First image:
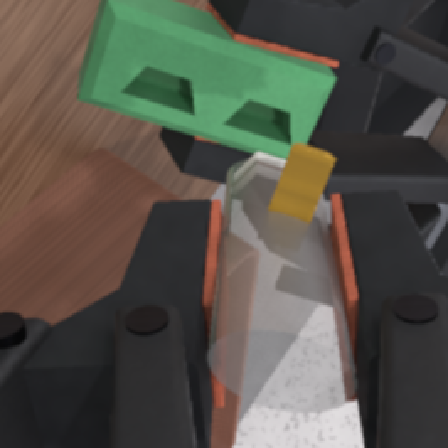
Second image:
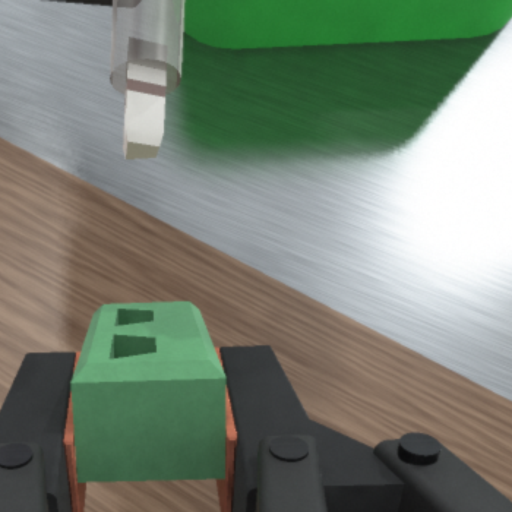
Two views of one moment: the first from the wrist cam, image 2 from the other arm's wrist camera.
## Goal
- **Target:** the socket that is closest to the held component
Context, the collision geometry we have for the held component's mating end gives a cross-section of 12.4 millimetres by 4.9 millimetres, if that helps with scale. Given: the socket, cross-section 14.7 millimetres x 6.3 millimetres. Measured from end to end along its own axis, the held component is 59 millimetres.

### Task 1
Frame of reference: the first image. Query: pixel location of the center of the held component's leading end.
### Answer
(274, 169)

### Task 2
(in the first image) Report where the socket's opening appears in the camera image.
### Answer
(263, 120)

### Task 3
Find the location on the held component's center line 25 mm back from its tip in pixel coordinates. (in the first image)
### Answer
(277, 231)

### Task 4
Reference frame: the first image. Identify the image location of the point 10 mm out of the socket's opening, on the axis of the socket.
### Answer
(272, 143)

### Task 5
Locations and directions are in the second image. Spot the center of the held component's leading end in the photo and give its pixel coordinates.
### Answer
(142, 151)

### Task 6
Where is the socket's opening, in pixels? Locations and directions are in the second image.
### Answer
(133, 345)

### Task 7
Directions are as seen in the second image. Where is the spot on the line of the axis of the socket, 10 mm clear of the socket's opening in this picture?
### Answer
(131, 273)

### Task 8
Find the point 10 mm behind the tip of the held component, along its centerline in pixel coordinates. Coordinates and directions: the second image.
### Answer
(145, 71)

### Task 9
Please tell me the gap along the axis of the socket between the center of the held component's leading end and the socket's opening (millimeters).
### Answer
25.5

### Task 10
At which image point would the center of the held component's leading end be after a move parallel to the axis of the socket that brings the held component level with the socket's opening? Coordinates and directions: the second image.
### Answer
(147, 339)

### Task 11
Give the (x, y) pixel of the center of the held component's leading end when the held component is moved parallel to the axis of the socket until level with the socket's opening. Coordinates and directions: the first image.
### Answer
(251, 106)

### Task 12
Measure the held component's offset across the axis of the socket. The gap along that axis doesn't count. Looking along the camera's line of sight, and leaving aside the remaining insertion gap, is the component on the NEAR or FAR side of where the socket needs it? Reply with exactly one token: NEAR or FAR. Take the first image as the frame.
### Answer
NEAR

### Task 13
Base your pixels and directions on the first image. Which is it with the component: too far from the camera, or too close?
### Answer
Too close to the camera, 3.7 mm.

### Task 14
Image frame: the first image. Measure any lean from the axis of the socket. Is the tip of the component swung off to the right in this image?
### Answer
Yes.

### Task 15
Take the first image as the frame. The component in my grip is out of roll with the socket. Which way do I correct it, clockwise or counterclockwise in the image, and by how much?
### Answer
Clockwise, by 3°.

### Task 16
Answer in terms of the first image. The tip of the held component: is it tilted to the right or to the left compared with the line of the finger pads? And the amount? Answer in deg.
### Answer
0 degrees

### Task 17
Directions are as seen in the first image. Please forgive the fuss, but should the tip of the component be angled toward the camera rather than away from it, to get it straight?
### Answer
Yes

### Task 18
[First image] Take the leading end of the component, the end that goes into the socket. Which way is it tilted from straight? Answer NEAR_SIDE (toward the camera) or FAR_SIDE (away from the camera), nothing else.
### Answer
FAR_SIDE

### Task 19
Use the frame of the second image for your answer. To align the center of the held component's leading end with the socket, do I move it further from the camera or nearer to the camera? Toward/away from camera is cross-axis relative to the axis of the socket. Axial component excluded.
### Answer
Nearer

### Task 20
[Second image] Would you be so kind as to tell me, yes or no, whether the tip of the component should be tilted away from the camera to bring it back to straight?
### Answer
Yes

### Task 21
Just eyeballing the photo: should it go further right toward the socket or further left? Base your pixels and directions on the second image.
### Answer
It should go further left.

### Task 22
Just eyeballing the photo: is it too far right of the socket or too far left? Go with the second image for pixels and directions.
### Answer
It's too far right.
